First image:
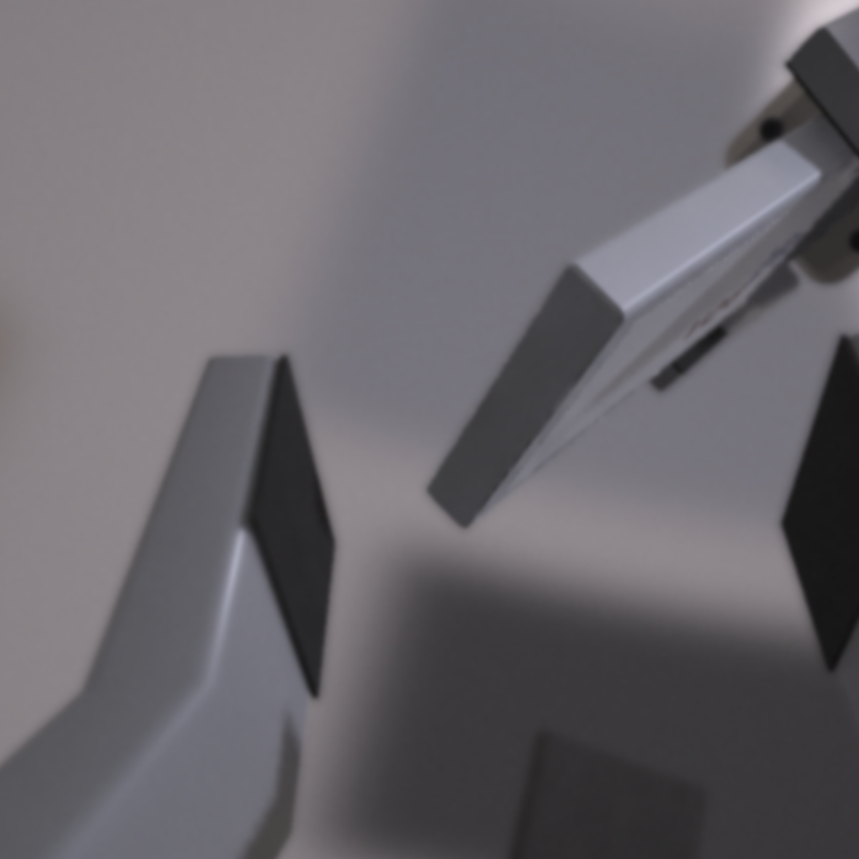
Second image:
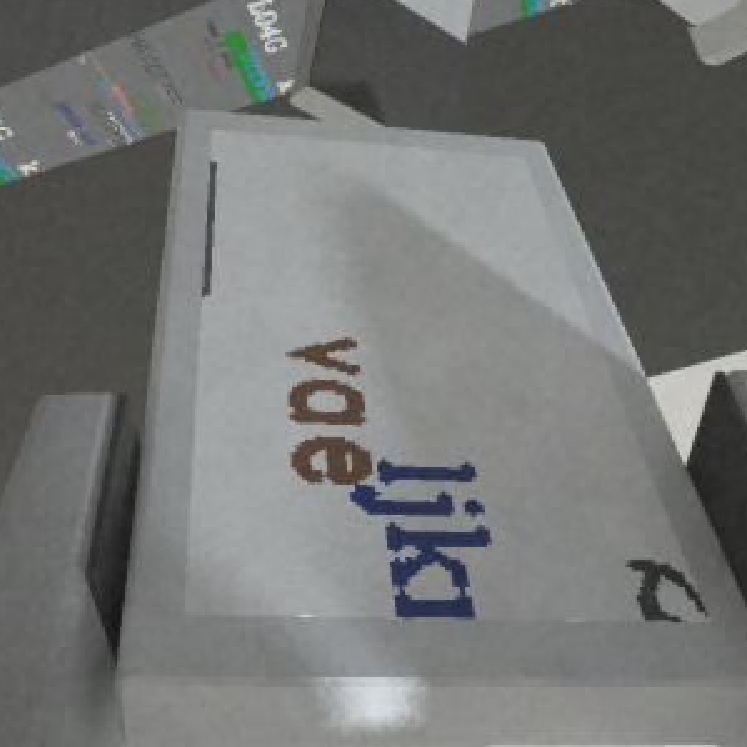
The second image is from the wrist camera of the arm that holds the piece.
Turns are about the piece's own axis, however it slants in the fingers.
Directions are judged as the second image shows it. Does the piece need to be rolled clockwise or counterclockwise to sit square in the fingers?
Counterclockwise
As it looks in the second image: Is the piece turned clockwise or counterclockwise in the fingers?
Clockwise
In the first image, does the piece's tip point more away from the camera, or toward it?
Toward
